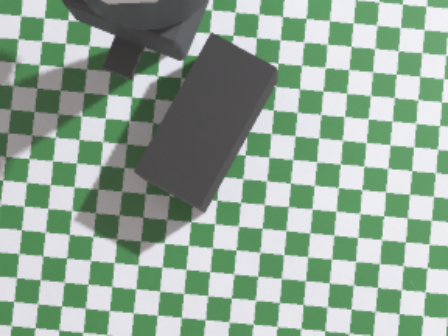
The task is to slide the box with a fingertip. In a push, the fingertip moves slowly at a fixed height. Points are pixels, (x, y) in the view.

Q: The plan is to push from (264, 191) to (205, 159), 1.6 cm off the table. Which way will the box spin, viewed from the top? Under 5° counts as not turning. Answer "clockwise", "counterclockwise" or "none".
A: clockwise

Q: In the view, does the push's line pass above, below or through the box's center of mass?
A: Below it

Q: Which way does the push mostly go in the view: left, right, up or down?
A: left
